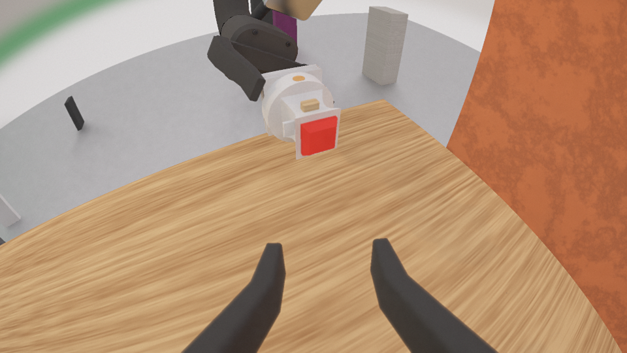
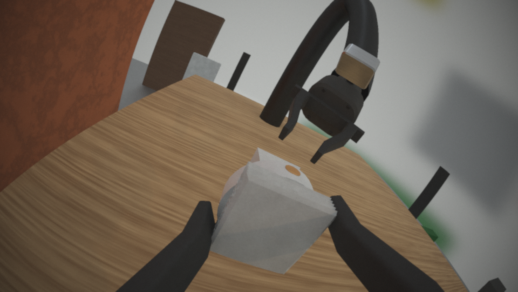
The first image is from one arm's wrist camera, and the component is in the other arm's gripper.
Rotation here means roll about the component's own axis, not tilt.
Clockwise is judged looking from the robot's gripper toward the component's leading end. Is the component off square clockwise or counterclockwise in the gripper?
Clockwise

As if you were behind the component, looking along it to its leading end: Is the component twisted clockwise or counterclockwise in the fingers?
Clockwise

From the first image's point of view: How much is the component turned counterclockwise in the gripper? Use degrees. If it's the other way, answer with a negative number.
+29.2
